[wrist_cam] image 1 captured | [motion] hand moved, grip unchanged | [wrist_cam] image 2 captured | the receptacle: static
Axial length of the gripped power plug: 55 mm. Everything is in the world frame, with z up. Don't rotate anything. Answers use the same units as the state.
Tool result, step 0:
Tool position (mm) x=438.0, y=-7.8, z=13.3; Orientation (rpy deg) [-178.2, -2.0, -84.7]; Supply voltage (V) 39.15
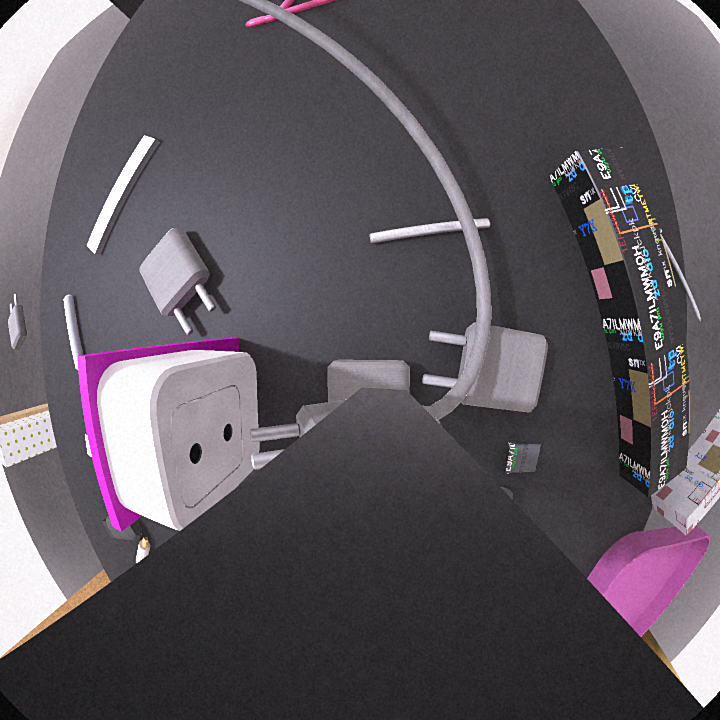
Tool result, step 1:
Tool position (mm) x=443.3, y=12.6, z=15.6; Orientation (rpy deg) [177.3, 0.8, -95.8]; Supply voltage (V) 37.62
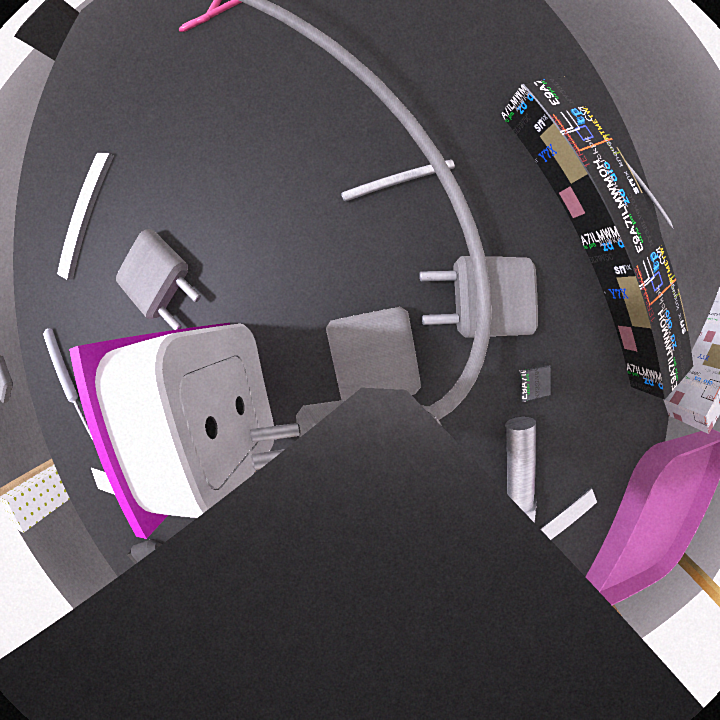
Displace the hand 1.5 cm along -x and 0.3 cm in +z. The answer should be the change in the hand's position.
x=-15.0, y=0.0, z=3.0
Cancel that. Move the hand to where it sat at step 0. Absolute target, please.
x=438.0, y=-7.8, z=13.3
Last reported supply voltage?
37.62 V
